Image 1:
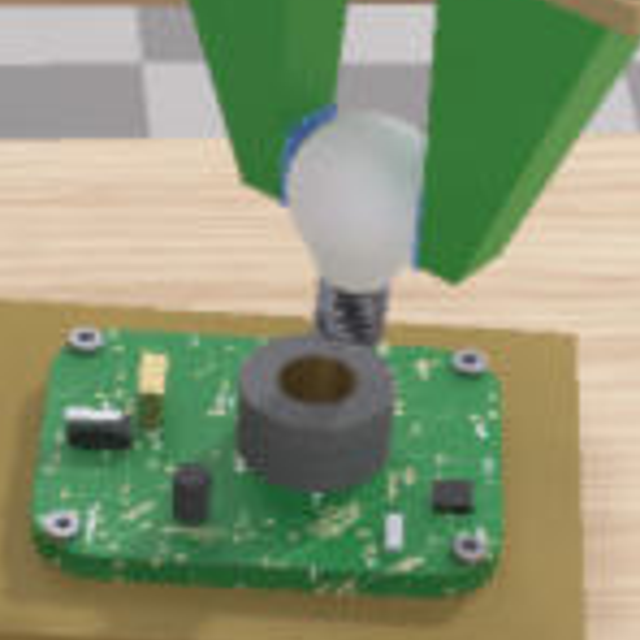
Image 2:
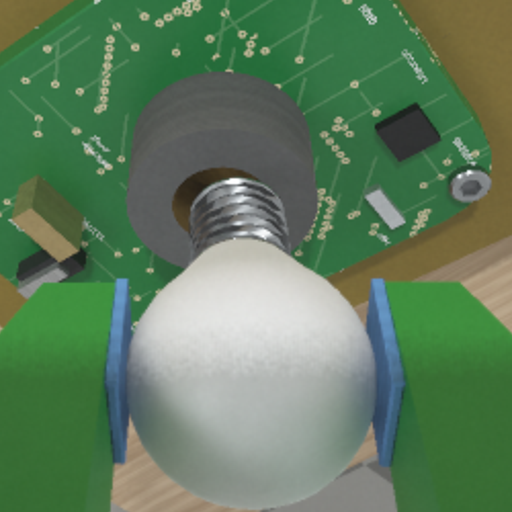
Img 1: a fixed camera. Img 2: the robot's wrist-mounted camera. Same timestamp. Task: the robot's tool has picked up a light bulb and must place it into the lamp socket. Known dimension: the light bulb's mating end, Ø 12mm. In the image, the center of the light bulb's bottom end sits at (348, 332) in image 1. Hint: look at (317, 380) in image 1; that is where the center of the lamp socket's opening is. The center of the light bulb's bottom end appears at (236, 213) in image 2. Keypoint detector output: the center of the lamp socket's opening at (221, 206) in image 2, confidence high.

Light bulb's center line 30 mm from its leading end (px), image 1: (368, 175)
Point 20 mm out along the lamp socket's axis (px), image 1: (323, 279)
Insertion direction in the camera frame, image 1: [-0.08, 0.78, 0.62]
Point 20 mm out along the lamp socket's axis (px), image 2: (223, 318)
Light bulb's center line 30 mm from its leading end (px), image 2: (251, 402)
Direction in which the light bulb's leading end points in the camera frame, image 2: [0.01, -0.60, 0.80]
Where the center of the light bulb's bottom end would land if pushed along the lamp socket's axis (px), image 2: (235, 175)
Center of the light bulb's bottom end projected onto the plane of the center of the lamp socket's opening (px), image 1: (345, 369)

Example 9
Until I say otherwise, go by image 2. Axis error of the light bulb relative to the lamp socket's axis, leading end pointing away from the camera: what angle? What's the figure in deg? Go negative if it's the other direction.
3.1

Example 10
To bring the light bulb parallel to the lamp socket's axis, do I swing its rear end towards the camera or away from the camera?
Away

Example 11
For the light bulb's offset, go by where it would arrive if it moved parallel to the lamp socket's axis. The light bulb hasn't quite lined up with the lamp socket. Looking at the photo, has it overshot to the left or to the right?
It has overshot to the right.

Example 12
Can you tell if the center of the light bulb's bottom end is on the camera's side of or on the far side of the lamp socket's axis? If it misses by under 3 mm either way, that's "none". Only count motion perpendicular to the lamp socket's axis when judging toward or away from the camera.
Camera's side

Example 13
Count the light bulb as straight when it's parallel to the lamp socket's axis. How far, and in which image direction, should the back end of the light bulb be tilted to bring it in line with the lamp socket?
1.7° to the left

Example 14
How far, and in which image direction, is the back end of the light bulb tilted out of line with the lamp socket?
1.7° to the right

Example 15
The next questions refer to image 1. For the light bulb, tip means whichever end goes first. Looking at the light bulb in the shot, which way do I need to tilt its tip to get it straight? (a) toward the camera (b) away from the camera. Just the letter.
b

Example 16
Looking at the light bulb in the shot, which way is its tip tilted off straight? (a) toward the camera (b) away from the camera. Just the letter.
a
